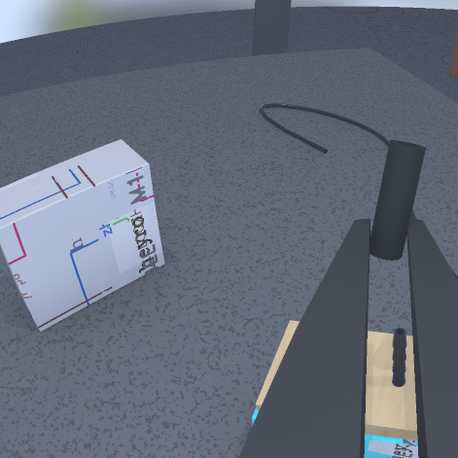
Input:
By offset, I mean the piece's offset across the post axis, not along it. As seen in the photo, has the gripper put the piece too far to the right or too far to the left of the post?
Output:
It has put it too far to the left.
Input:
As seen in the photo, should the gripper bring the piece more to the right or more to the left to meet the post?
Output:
It should bring it more to the right.
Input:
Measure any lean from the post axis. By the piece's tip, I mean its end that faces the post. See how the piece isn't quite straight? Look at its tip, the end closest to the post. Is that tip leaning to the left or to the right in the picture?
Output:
Left
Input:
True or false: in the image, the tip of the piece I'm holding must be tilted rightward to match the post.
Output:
True
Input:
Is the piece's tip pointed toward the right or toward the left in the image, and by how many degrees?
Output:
Toward the left, 11.3°
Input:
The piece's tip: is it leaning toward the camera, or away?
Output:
toward
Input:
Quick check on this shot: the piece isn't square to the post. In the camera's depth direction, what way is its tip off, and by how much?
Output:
Toward the camera, 19.0°
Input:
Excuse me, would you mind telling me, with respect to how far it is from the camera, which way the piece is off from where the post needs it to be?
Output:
Too far from the camera
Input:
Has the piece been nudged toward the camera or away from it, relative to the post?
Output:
Away from it
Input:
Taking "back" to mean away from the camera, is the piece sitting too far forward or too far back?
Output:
too far back
